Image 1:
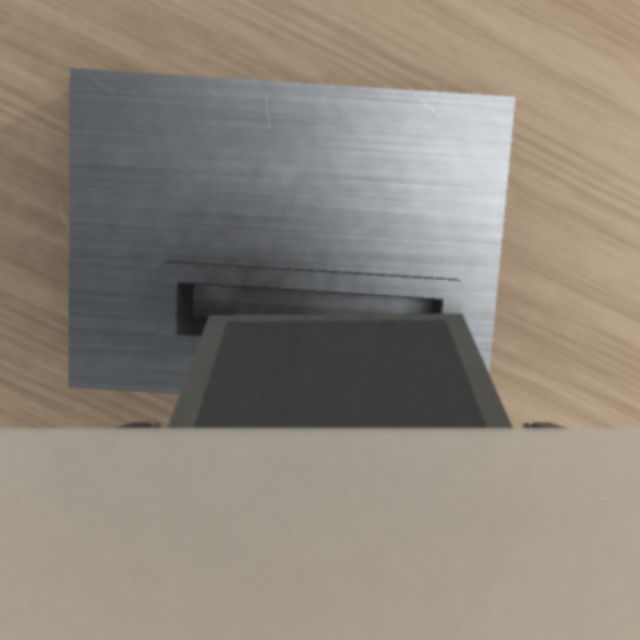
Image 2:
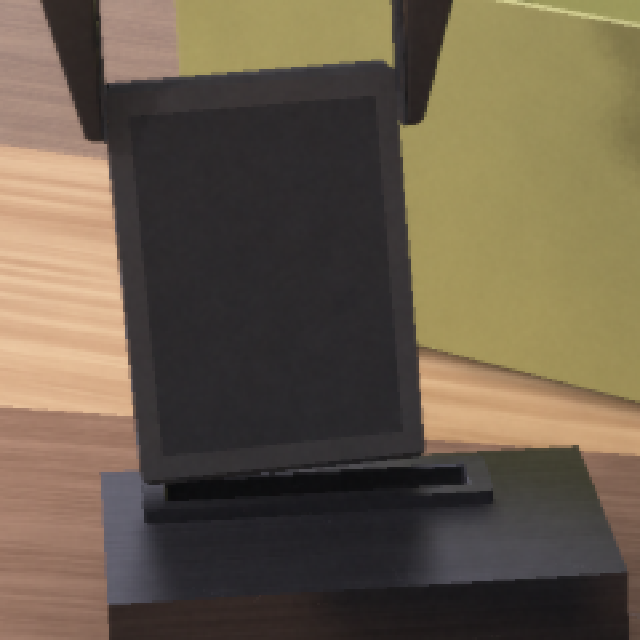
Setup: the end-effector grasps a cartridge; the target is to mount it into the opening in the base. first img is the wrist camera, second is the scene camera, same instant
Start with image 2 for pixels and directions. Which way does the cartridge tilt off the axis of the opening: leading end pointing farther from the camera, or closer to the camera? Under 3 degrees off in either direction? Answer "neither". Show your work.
Leading end at (283, 468)
50 mm back along its center line: (257, 175)
If it were straight, that would be at (270, 182)
The difference has a component of 9.9 px farther from the camera
At about 1.65 px/mm, that's 9.9 / 1.65 = 6.0 mm
Its tail end leans asin(6.0 / 50) = 7° that way, so its leading end points closer to the camera
=> Closer
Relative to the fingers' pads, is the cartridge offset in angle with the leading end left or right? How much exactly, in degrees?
Right, 2 degrees
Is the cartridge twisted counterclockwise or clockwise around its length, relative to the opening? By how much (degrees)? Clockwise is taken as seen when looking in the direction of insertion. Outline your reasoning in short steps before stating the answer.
Across its leading end, its midline runs from (148, 482) to (416, 454)
Matched to the opening, that would run from (148, 480) to (417, 455)
So it's rolled about 4° counterclockwise
=> Counterclockwise, 4 degrees
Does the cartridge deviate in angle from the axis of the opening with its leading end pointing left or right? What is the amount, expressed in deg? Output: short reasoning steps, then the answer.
Leading end at (283, 468)
50 mm back along its center line: (257, 175)
If it were straight, that would be at (270, 182)
The difference has a component of 13.0 px left
At about 6.11 px/mm, that's 13.0 / 6.11 = 2.1 mm
Its tail end leans asin(2.1 / 50) = 2° that way, so its leading end points right
=> Right, 2 degrees
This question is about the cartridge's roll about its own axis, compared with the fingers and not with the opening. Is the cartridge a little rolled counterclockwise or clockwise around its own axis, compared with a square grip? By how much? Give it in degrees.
0 degrees
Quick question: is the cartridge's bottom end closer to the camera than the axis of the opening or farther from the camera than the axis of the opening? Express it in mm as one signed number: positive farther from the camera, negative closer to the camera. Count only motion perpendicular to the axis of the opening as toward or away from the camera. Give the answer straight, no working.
+1.5
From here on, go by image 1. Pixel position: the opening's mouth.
(309, 317)
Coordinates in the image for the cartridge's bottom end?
(336, 330)
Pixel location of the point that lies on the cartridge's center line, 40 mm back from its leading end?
(339, 414)
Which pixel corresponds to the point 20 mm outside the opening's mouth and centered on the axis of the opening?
(303, 339)
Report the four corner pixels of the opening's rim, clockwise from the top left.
(178, 283), (441, 300), (437, 351), (177, 335)
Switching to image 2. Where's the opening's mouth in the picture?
(316, 482)
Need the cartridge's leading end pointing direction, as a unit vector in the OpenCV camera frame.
[0.05, 0.96, 0.27]
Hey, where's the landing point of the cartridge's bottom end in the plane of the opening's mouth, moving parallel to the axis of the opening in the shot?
(284, 480)
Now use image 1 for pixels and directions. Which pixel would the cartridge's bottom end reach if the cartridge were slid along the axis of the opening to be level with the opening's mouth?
(336, 328)
